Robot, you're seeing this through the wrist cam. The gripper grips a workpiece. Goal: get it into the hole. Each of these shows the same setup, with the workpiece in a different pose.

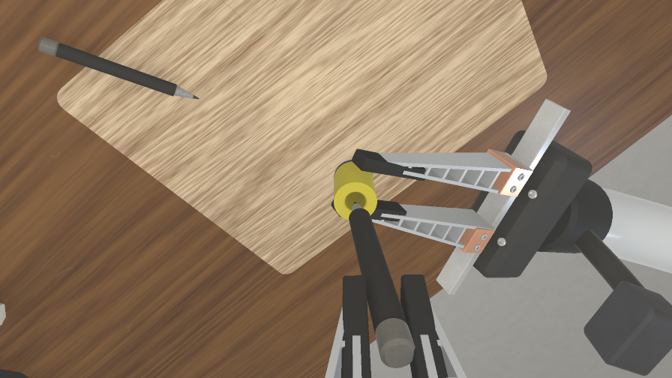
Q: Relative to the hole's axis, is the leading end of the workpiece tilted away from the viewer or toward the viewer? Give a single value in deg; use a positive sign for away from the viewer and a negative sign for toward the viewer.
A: 4.3
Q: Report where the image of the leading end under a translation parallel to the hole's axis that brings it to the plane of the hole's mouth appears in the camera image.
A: (355, 201)
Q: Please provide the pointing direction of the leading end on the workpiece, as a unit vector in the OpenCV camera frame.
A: [-0.08, -0.34, 0.94]

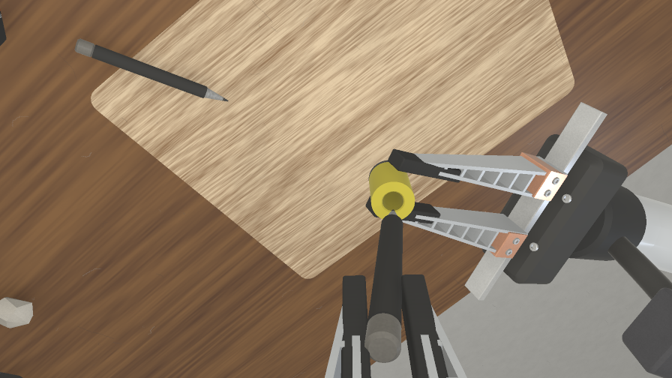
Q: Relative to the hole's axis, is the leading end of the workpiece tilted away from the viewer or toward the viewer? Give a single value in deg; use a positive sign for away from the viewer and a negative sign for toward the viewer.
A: 7.8
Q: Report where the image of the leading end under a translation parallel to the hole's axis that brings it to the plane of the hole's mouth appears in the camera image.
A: (393, 210)
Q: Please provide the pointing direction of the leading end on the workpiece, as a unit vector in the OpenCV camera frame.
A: [0.13, -0.29, 0.95]

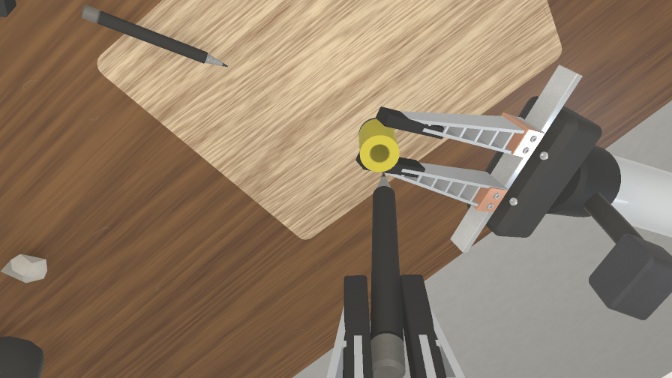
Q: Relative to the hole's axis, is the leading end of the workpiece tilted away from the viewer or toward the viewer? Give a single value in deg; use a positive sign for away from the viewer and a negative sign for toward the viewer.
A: -4.0
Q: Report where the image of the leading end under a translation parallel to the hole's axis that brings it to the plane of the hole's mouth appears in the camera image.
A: (379, 149)
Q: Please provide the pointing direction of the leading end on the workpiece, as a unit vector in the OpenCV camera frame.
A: [0.07, -0.52, 0.85]
